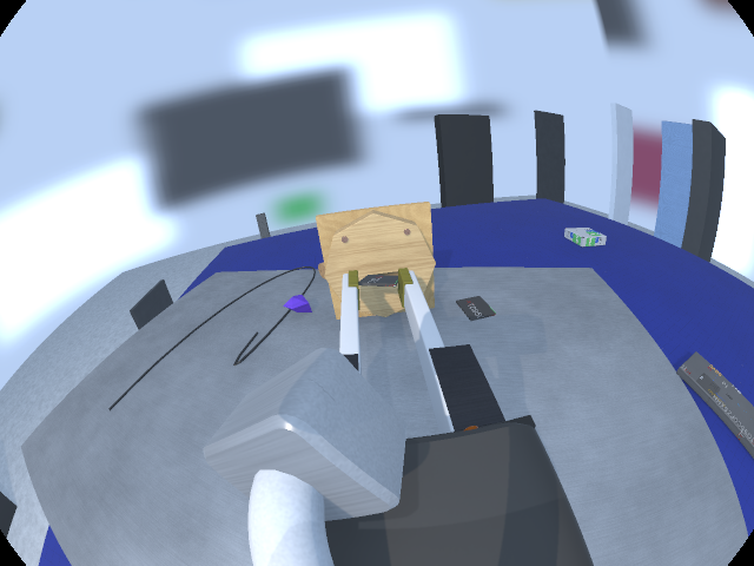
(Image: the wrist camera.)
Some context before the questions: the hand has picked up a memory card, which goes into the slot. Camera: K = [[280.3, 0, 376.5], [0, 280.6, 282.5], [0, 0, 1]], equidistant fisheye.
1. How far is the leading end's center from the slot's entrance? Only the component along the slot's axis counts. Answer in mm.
3.7 mm
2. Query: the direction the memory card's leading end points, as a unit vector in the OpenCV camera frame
[0.17, -0.18, 0.97]
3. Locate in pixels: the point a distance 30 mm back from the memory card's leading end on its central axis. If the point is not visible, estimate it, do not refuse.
[377, 284]
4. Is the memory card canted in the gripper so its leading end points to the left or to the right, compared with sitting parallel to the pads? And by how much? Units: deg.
Right, 14°
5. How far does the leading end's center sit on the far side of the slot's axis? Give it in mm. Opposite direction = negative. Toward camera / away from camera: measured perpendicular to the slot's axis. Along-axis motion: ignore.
-1.1
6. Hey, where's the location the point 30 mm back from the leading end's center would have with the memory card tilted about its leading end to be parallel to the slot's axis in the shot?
[386, 296]
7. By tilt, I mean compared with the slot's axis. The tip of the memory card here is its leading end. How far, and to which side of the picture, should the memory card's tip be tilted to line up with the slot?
9° to the left
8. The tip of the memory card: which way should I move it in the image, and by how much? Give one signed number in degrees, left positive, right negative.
9°
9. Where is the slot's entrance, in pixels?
[384, 275]
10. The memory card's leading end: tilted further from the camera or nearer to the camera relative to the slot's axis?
Further
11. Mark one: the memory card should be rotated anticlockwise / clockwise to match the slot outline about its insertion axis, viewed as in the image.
anticlockwise
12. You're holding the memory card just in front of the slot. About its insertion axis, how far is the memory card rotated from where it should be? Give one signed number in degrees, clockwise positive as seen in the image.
+6°
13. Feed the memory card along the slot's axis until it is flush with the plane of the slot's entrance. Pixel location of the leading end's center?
[383, 274]
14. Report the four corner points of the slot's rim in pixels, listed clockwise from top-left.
[367, 275], [401, 270], [402, 276], [367, 280]
